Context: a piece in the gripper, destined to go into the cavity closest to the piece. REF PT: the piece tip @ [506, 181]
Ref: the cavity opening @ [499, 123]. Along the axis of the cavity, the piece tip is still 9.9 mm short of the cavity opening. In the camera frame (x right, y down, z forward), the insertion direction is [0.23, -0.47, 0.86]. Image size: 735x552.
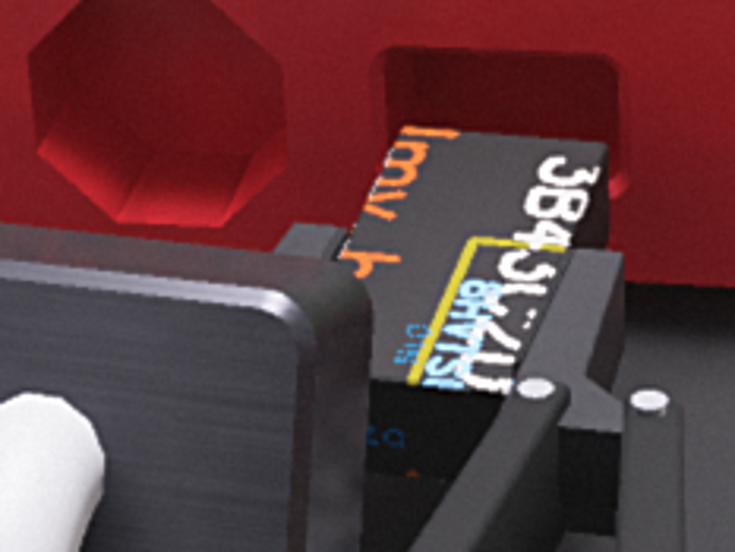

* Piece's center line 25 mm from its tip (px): [467, 270]
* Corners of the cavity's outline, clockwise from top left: [380, 56], [616, 65], [618, 189], [386, 179]
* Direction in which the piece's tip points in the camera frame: [0.29, -0.53, 0.80]
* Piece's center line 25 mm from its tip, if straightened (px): [480, 260]
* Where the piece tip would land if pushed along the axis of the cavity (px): [516, 151]
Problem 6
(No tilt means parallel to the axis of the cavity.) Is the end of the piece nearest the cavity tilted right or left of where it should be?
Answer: right
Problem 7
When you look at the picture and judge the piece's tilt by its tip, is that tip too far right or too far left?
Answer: The tip is too far right.
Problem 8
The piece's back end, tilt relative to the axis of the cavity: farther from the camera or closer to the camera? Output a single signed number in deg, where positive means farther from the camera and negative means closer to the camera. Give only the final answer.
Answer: +5
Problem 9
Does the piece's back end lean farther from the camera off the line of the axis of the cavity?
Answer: Yes
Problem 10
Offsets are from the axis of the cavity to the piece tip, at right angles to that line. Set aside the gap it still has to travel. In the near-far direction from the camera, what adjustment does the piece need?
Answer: Move it nearer the camera.
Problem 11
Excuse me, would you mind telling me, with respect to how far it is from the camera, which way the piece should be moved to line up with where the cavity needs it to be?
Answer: Nearer the camera
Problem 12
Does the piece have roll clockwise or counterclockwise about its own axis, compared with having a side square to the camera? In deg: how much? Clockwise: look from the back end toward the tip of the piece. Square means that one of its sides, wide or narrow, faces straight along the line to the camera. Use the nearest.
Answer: 22 degrees counterclockwise
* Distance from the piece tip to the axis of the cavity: 5 mm
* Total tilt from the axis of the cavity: 6 degrees
